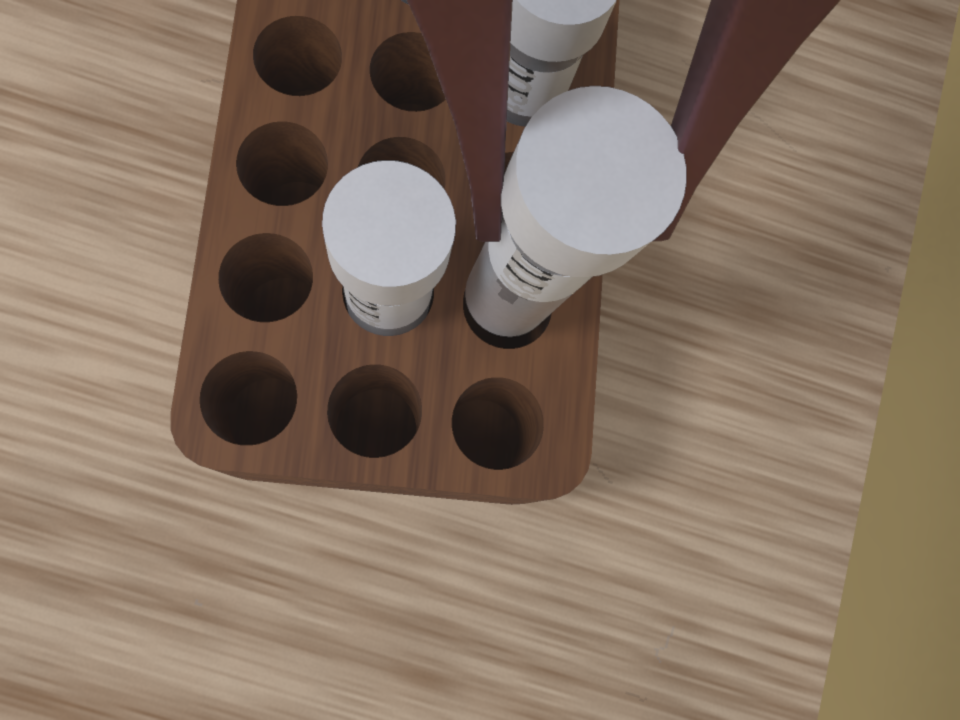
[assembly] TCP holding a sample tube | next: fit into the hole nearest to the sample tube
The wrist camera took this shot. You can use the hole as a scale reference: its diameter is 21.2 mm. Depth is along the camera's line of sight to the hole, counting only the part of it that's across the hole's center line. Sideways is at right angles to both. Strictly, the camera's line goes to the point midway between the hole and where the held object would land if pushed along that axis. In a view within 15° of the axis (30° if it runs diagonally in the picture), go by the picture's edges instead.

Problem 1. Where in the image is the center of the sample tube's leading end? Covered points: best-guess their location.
(507, 294)
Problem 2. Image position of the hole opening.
(507, 304)
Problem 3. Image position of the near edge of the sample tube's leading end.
(489, 327)
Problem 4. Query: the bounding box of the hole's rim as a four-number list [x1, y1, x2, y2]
[462, 261, 552, 349]
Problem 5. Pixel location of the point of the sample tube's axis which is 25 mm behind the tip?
(527, 269)
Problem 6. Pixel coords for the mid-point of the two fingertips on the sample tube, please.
(571, 229)
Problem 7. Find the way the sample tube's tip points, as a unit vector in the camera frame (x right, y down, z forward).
[-0.12, 0.13, 0.98]
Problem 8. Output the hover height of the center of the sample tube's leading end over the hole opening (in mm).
3.8
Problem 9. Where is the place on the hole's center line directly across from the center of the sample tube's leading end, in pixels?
(510, 300)
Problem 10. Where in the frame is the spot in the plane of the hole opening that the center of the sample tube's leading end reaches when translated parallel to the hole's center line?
(505, 299)
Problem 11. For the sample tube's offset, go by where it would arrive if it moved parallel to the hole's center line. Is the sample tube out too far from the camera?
Yes
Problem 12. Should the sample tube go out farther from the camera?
No
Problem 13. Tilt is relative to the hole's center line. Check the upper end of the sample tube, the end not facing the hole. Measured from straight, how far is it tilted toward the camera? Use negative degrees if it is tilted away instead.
3°
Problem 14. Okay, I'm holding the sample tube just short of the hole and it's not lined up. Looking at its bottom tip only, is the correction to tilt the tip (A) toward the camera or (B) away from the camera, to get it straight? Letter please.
A
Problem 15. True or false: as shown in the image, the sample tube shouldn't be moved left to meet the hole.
True
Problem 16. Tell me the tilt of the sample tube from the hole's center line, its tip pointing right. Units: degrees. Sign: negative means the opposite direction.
-2
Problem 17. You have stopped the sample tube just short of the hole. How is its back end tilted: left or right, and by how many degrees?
Right, 2°
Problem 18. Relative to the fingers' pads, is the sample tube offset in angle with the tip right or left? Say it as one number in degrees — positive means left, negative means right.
7
